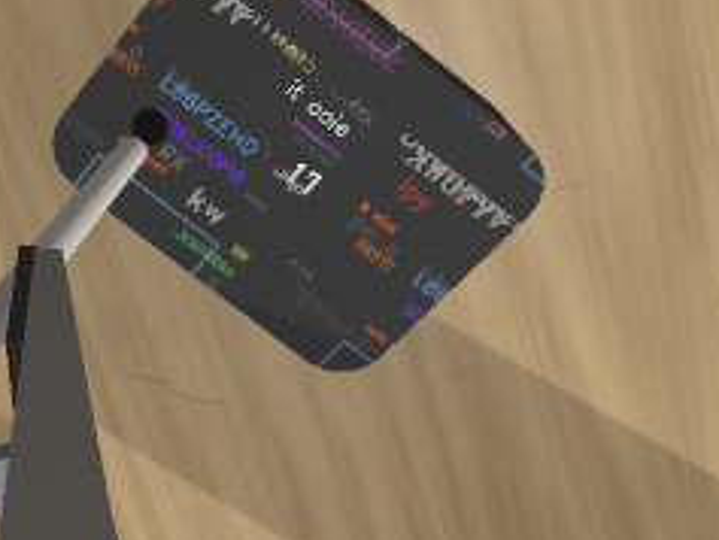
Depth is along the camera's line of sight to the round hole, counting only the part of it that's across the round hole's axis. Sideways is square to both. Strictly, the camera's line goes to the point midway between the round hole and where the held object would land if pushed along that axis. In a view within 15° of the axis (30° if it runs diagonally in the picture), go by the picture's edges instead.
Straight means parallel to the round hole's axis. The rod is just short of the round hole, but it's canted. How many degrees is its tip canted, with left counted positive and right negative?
-8°
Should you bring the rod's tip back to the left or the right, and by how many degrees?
The left, 8°
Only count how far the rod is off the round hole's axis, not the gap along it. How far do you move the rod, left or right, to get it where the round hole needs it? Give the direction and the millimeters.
0.9 mm right
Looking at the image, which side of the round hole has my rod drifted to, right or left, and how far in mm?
Left, 0.9 mm
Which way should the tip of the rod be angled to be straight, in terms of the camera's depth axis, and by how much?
Away from the camera, 10°
